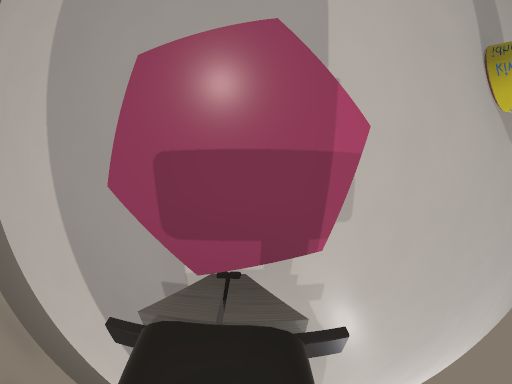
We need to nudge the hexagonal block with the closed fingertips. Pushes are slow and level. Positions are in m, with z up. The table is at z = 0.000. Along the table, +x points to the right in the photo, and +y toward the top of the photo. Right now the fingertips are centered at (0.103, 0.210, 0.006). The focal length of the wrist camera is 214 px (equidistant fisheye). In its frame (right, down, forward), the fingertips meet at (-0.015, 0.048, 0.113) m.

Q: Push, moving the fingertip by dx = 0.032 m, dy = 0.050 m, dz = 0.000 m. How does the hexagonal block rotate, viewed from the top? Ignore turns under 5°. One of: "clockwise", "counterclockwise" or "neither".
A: counterclockwise

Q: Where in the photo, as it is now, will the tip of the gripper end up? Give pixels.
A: (292, 191)

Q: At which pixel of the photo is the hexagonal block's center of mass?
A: (235, 147)

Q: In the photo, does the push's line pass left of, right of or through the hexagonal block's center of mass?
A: Right of it
